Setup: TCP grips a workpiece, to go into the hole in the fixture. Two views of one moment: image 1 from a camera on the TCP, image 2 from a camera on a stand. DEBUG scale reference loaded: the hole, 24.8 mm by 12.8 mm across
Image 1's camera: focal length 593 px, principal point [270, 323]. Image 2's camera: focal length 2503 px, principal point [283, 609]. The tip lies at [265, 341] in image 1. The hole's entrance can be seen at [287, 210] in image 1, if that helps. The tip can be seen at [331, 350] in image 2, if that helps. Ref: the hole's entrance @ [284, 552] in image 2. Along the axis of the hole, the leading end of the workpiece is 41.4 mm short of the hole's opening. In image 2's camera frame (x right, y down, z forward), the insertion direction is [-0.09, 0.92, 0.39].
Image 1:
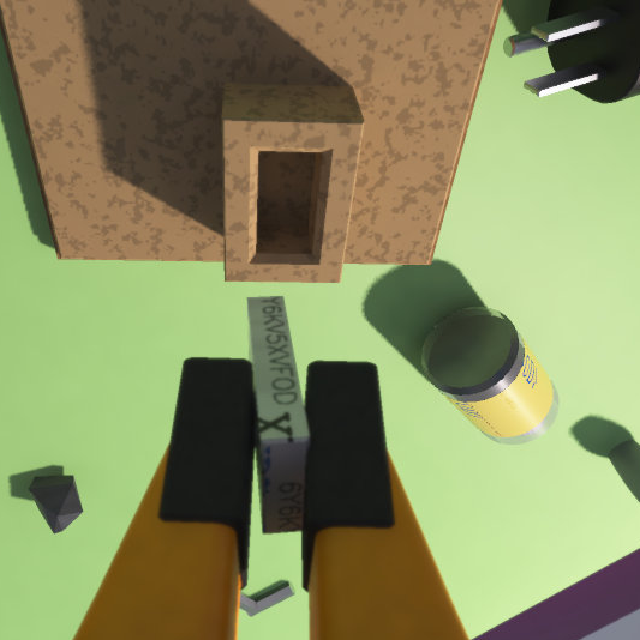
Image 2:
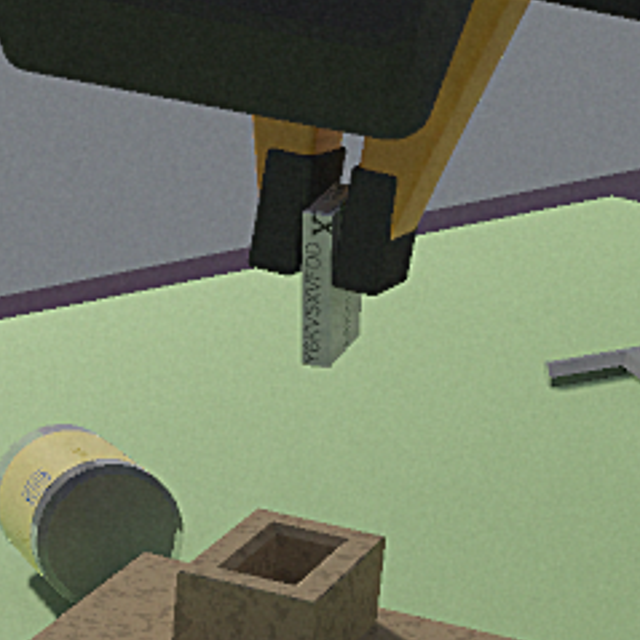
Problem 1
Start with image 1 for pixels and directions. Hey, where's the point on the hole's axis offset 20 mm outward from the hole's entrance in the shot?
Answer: [292, 267]
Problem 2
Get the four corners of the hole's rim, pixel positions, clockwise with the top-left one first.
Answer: [258, 154], [323, 156], [312, 258], [255, 257]
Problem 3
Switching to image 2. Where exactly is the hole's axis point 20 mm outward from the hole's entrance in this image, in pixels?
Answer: [294, 453]
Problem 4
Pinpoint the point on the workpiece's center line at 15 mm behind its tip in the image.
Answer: [332, 272]
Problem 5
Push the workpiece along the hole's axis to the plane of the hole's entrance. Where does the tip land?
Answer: [309, 561]
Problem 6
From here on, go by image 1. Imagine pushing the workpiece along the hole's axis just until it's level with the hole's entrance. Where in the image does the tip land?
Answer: [261, 204]
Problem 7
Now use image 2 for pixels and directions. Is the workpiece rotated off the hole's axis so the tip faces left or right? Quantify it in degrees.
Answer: 4.9° right
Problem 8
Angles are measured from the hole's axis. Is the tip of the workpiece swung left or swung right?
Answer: It's swung right.
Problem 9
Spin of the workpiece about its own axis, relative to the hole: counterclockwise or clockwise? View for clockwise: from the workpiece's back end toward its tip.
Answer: Counterclockwise
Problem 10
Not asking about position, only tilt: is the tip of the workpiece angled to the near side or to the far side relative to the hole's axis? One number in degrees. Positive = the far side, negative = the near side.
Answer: 4.4
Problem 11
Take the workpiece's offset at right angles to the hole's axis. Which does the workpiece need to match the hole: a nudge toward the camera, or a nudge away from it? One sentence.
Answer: It needs a nudge away from the camera.
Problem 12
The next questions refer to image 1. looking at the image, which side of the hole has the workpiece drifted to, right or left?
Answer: left
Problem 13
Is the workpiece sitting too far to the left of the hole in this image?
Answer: Yes
